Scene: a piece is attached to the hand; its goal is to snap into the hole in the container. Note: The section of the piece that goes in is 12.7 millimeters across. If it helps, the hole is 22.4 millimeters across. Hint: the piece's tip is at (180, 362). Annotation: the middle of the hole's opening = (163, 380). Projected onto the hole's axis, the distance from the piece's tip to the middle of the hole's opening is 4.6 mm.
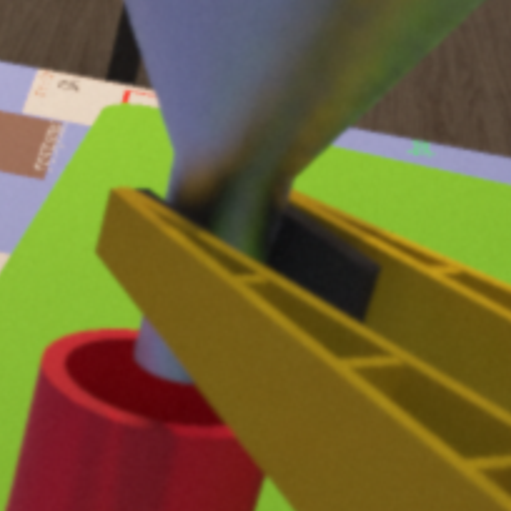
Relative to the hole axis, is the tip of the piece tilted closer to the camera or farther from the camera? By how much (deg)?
0 degrees
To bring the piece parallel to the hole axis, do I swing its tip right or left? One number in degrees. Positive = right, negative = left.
0
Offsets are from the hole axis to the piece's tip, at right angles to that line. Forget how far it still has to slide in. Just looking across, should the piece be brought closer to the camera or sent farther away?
farther away
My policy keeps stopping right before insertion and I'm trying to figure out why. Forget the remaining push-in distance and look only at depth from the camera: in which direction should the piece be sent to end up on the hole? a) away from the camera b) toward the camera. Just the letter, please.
a
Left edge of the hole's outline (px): (65, 358)
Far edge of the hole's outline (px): (173, 343)
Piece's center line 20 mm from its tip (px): (228, 188)
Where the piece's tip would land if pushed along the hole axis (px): (170, 400)
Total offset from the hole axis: 5.1 mm
